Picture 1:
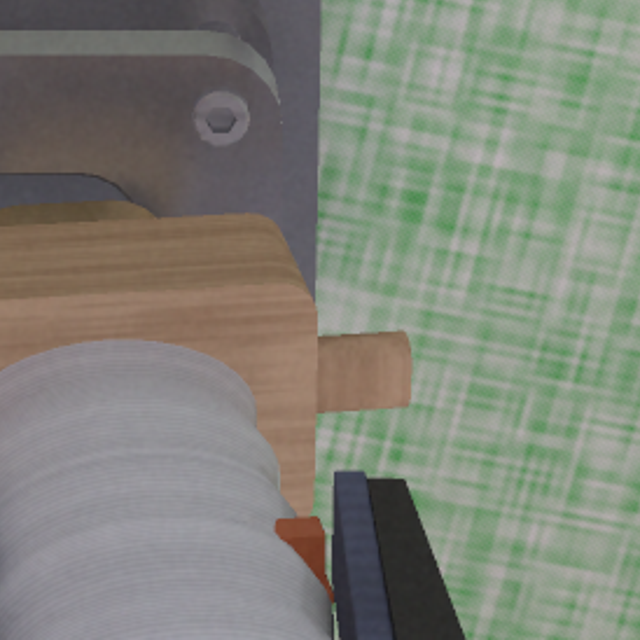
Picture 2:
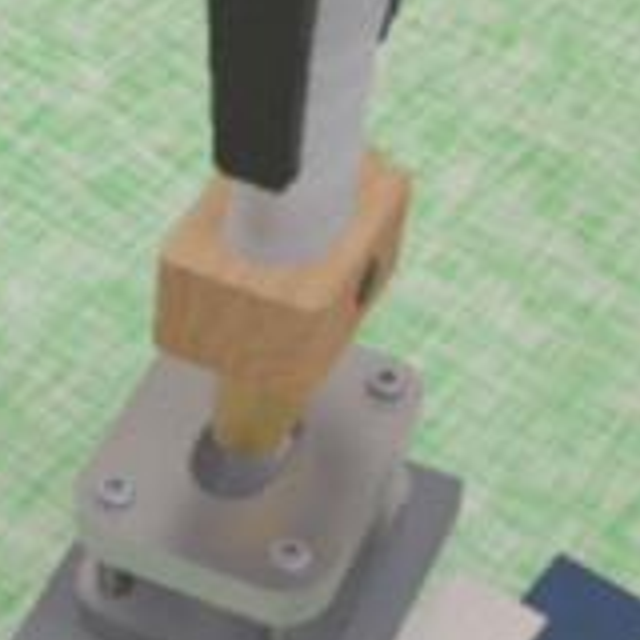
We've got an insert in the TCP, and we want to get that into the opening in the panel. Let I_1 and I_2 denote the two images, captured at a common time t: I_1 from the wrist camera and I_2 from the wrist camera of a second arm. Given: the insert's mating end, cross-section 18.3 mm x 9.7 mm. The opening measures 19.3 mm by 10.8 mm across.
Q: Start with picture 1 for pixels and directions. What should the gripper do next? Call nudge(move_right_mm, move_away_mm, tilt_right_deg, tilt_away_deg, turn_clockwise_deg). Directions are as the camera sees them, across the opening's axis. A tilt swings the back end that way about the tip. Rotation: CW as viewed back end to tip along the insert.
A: nudge(-3.3, -0.2, -8, 1, 0)
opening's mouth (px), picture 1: [29, 233]
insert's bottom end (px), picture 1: [64, 250]
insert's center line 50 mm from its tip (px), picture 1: [138, 551]
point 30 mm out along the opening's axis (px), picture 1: [9, 390]
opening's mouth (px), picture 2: [246, 442]
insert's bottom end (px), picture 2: [261, 413]
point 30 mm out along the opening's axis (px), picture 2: [256, 276]
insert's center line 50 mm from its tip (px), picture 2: [308, 83]
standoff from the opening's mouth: 3 mm
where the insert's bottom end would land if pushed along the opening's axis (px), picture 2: [260, 426]
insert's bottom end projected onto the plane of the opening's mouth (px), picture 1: [65, 239]

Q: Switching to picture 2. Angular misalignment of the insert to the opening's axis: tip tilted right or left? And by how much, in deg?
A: left, 3°

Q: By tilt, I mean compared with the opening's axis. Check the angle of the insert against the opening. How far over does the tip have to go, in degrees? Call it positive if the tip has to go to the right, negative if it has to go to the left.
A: +3°

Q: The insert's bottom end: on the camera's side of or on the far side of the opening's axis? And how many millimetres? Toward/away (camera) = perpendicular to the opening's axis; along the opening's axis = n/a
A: far side, 3 mm

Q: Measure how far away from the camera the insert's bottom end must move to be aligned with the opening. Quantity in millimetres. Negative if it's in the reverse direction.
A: -3

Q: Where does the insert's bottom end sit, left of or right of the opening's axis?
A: right
